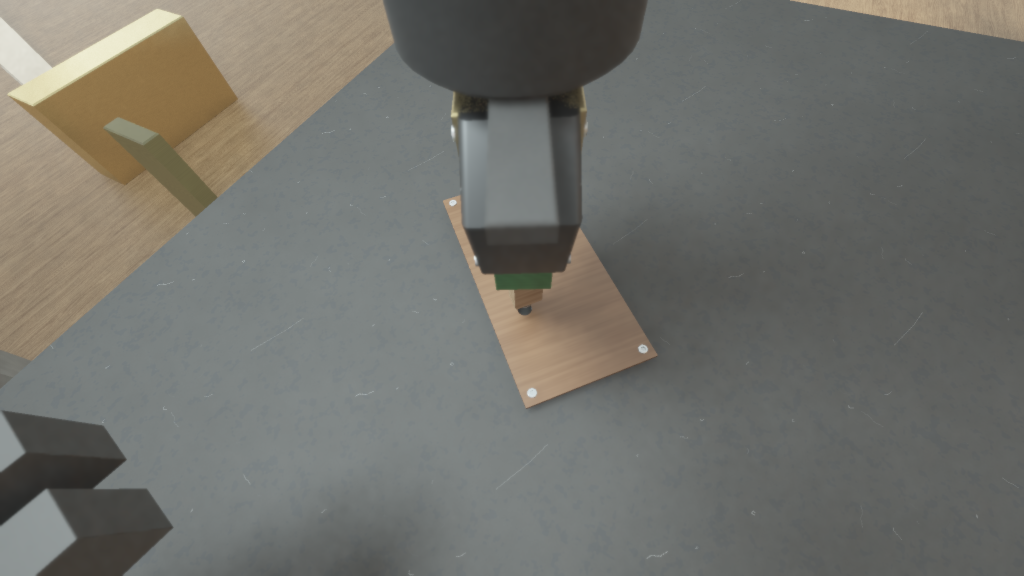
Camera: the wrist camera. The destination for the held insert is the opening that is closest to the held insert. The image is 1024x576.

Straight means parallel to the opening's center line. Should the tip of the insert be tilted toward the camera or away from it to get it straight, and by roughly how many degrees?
Toward the camera, 5°
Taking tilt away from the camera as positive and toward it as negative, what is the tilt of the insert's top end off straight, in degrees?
-5°
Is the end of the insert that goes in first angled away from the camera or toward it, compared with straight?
away
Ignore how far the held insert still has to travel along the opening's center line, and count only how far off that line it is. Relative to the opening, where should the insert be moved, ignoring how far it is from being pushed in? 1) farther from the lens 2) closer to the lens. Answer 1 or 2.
2
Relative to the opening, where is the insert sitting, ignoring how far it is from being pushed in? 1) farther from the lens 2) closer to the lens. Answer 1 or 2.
1
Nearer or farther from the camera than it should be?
farther
